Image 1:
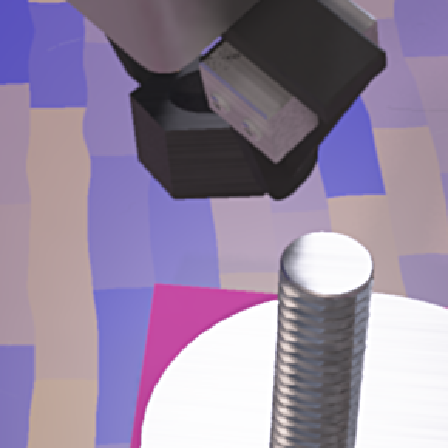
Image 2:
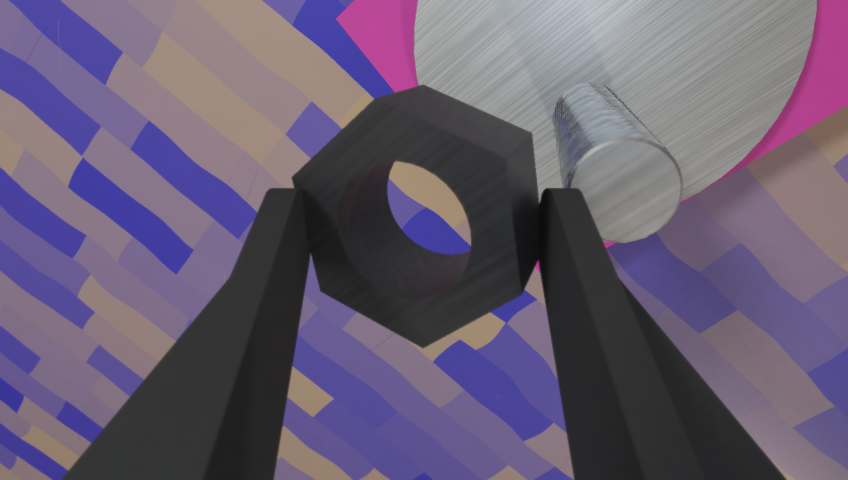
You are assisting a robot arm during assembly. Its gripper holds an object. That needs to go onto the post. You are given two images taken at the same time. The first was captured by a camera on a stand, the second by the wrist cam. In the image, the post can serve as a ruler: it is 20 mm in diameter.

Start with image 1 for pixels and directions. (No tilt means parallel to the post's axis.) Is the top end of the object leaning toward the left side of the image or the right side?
Left side
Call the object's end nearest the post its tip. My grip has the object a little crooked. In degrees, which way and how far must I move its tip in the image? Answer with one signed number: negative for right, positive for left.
8°
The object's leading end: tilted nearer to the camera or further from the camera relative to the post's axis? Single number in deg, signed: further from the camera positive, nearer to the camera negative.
-8
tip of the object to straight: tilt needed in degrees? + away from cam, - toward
+8°
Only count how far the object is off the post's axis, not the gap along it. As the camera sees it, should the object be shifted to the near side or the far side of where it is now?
the near side
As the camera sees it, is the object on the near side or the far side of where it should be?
the far side
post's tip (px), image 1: [327, 262]
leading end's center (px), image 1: [223, 158]
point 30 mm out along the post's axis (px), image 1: [336, 150]
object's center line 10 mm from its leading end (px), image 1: [219, 118]
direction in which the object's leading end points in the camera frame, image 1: [0.14, 0.87, 0.47]
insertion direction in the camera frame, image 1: [0.04, 0.79, 0.61]
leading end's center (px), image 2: [442, 198]
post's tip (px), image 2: [623, 192]
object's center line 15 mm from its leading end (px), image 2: [406, 228]
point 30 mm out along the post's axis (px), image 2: [661, 271]
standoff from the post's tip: 9.3 mm
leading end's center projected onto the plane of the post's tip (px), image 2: [450, 181]
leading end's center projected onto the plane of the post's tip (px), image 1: [222, 191]
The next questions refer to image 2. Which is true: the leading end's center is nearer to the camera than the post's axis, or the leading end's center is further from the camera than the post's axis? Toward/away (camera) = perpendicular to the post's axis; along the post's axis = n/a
nearer
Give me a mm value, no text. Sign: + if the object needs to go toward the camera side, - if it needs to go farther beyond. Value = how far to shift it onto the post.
-3.1
